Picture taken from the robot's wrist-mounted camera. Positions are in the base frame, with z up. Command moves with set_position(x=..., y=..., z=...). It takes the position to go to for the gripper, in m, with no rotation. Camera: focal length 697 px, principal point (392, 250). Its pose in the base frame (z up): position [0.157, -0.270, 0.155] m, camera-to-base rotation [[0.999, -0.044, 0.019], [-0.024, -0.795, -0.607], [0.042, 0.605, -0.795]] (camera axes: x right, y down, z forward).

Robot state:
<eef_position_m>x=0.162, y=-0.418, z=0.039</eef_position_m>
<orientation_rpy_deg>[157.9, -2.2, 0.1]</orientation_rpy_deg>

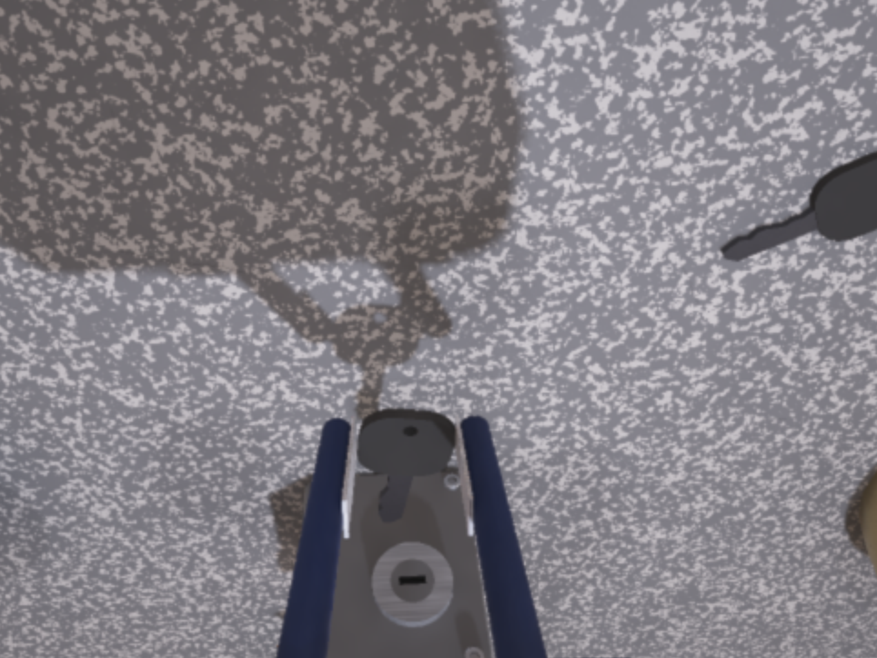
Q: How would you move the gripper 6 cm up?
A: set_position(x=0.162, y=-0.418, z=0.099)

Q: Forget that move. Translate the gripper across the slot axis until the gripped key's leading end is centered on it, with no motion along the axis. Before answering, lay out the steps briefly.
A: Now at x=0.162, y=-0.418, z=0.039
Move by x=0.007, y=0.000, z=0.003
x: 0.162 + 0.007 = 0.169
y: -0.418 + 0.000 = -0.418
z: 0.039 + 0.003 = 0.042
Answer: set_position(x=0.169, y=-0.418, z=0.042)
